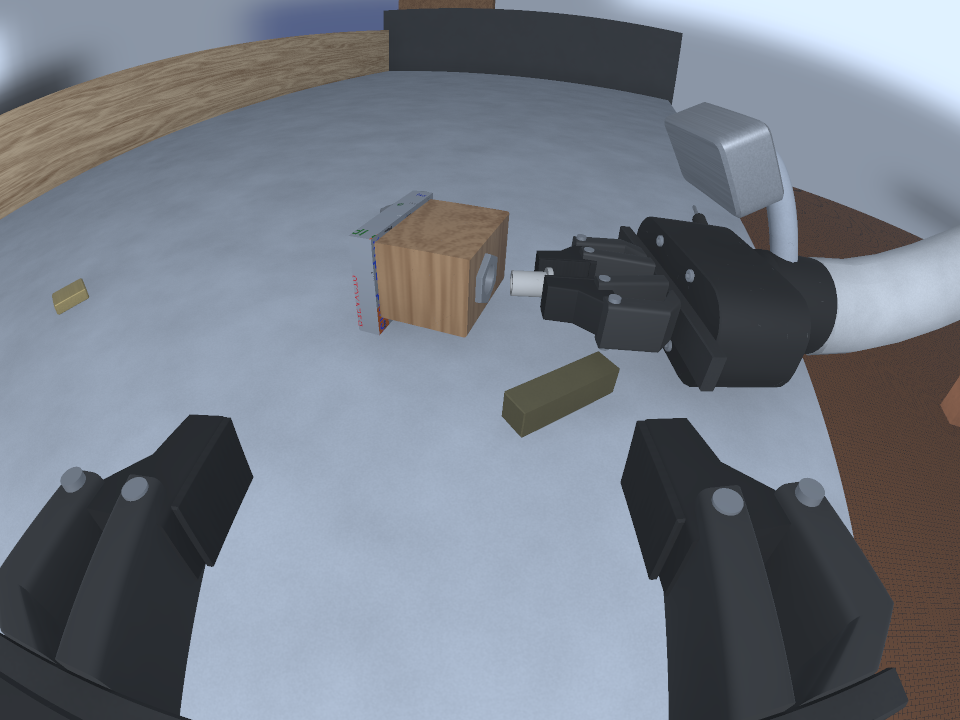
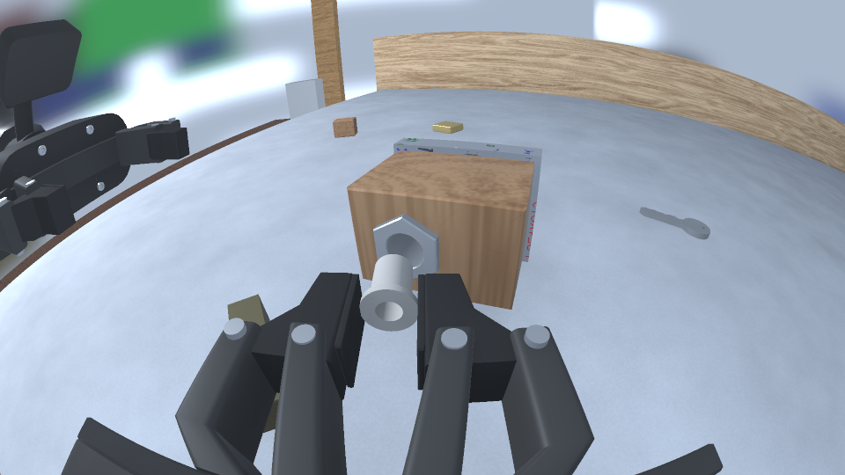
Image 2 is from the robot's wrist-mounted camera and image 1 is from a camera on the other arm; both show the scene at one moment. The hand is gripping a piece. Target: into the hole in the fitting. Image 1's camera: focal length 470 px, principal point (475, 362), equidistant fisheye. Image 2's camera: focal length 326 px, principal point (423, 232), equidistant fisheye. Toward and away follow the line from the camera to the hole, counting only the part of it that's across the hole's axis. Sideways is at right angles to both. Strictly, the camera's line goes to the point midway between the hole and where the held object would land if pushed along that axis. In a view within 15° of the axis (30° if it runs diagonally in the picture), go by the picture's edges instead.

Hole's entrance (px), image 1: (489, 279)
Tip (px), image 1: (511, 283)
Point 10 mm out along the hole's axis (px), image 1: (513, 284)
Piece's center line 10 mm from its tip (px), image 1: (535, 284)
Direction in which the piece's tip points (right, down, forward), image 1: [-1.00, -0.03, -0.04]
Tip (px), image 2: (393, 269)
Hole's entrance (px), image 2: (404, 251)
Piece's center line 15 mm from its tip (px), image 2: (389, 308)
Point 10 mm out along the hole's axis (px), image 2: (389, 271)
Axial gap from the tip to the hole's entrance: 9.0 mm
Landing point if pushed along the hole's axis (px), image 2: (406, 252)
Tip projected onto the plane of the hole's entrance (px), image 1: (490, 278)

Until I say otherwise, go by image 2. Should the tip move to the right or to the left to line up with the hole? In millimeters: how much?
Left, 0.6 mm

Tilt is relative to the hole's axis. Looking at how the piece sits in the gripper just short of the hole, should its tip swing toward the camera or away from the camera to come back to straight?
Its tip should swing 11° toward the camera.

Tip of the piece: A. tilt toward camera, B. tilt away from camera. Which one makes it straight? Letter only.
A

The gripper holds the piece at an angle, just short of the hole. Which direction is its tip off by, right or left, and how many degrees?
Left, 18 degrees

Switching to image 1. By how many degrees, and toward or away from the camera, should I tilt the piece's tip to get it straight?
18 degrees, away from the camera.
